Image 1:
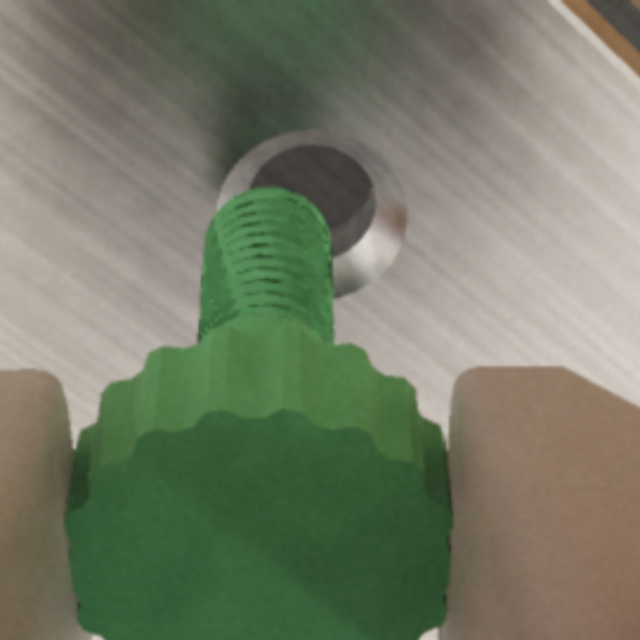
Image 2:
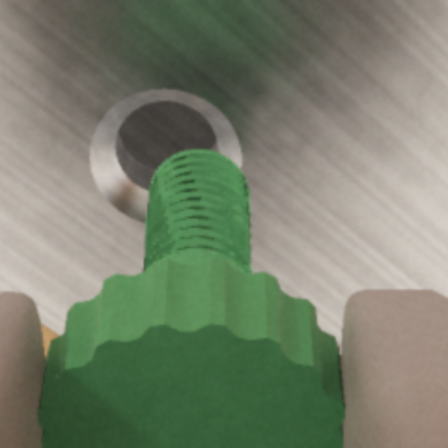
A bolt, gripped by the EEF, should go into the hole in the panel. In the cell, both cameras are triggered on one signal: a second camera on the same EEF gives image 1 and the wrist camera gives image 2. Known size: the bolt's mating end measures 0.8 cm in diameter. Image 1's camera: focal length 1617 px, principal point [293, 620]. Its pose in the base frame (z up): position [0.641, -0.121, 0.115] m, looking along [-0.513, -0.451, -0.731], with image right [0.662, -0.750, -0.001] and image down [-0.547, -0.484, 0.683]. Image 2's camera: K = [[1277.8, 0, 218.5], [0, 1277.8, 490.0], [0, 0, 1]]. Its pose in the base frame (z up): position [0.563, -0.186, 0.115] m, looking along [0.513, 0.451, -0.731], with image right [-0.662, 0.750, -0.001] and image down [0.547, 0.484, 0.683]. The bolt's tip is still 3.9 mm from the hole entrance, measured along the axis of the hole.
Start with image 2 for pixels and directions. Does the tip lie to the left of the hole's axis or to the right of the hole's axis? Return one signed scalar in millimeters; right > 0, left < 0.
3
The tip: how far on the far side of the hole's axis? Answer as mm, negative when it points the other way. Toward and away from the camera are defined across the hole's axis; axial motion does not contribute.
0
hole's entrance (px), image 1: [311, 219]
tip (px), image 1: [268, 242]
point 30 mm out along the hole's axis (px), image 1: [315, 519]
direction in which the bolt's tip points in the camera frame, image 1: [0.00, -0.68, 0.73]
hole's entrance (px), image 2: [165, 160]
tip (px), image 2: [199, 192]
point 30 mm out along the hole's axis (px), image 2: [150, 396]
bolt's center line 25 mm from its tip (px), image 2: [194, 393]
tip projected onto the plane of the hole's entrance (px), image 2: [199, 167]
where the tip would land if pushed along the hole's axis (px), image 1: [269, 211]
